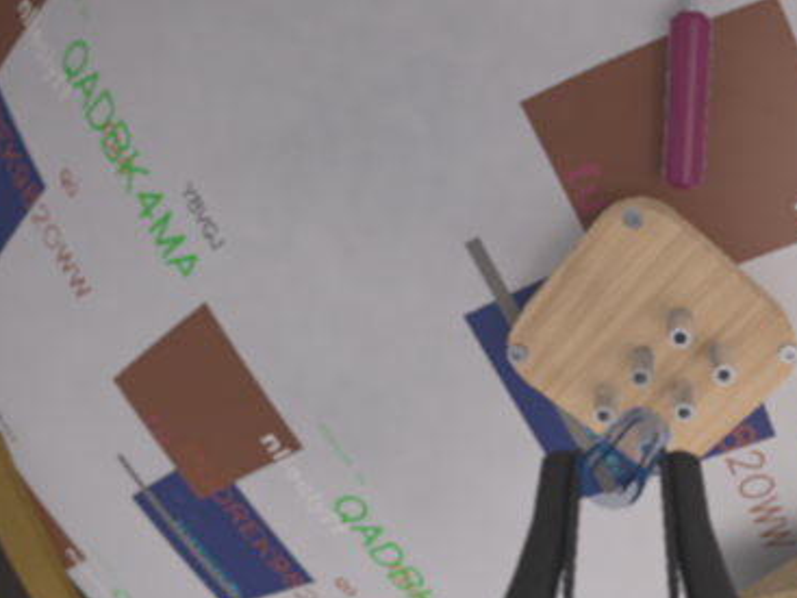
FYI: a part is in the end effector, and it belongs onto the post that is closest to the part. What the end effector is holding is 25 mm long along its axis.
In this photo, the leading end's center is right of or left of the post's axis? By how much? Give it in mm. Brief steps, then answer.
Leading end at (641, 434), post at (640, 378)
Gap along the axis ≈ 30.9 mm
Pushed straight on, it lands at (649, 366)
Its miss has a component of 7.4 px right
Scale that way ≈ 4.17 px/mm
Offset = 7.4 / 4.17 = 1.8 mm
=> Right, 1.8 mm

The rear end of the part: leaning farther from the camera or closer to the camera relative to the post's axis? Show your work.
Leading end at (641, 434)
20 mm back along its center line: (618, 466)
If it were straight, that would be at (634, 495)
The difference has a component of 24.1 px closer to the camera
At about 4.69 px/mm, that's 24.1 / 4.69 = 5.1 mm
Its rear end leans asin(5.1 / 20) = 15° that way, so its leading end points farther from the camera
=> Closer

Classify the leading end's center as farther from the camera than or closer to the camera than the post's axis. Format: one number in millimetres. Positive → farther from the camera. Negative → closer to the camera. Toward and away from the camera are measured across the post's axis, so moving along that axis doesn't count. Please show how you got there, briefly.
Leading end at (641, 434), post at (640, 378)
Gap along the axis ≈ 30.9 mm
Pushed straight on, it lands at (649, 366)
Its miss has a component of 13.3 px closer to the camera
Scale that way ≈ 3.72 px/mm
Offset = 13.3 / 3.72 = 3.6 mm
=> -3.6

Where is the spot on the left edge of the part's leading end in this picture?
(613, 429)

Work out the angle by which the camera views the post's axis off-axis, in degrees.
27°

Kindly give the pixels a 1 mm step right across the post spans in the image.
4.1
